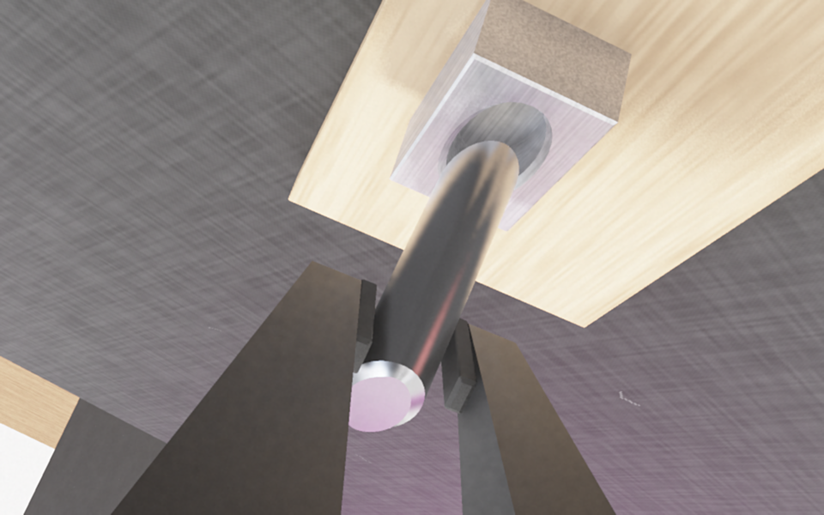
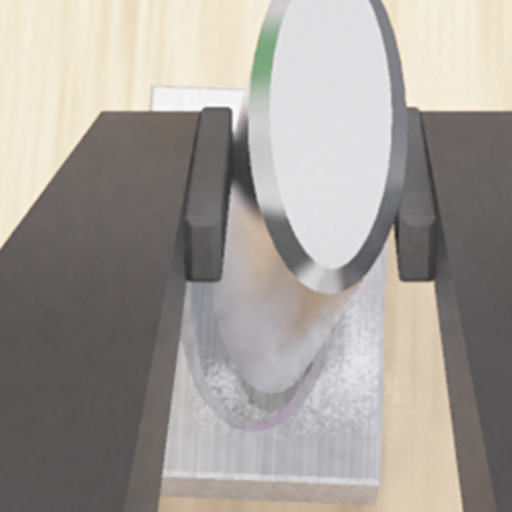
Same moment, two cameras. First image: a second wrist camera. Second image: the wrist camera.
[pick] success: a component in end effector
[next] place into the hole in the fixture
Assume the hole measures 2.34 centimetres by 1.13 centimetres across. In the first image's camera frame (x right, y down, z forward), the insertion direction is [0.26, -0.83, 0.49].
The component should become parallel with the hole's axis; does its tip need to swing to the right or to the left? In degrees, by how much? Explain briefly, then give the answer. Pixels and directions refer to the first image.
Tip at (477, 180)
30 mm back along its center line: (394, 361)
If it were straight, that would be at (421, 376)
The difference has a component of 29.2 px to the left
At about 8.28 px/mm, that's 29.2 / 8.28 = 3.5 mm
Its rear end leans asin(3.5 / 30) = 7° that way, so its tip points to the right
Final answer: 7 degrees left
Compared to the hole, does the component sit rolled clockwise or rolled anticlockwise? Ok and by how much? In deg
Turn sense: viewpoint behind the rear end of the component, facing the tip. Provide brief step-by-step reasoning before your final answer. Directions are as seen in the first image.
Across its tip, its midline runs from (454, 168) to (500, 193)
Matched to the hole, that would run from (454, 167) to (499, 193)
So it's rolled about 2° anticlockwise
Final answer: 2 degrees anticlockwise
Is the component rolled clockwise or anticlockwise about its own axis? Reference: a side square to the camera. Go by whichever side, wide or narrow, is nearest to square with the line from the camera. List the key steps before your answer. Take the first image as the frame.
Across its tip, its midline runs from (454, 168) to (500, 193)
Square to the camera, that would run from (453, 169) to (501, 191)
So it's rolled about 7° clockwise
Final answer: clockwise
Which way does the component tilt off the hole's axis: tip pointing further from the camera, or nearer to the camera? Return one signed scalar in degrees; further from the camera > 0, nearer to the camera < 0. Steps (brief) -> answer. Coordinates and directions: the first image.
Tip at (477, 180)
30 mm back along its center line: (394, 361)
If it were straight, that would be at (421, 376)
The difference has a component of 4.5 px nearer to the camera
At about 3.22 px/mm, that's 4.5 / 3.22 = 1.4 mm
Its rear end leans asin(1.4 / 30) = 3° that way, so its tip points further from the camera
Final answer: 3
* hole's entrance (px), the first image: (492, 155)
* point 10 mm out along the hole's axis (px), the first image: (475, 213)
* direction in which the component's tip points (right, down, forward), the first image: [0.37, -0.77, 0.52]
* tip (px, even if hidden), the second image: (270, 257)
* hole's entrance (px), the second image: (259, 274)
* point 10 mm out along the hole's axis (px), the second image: (255, 241)
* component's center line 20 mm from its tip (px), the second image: (299, 186)
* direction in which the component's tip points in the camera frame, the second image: [-0.12, 0.36, 0.92]
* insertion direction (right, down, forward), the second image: [0.01, 0.39, 0.92]
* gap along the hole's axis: 4.9 mm
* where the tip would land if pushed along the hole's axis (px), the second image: (272, 273)
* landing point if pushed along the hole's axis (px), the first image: (485, 153)
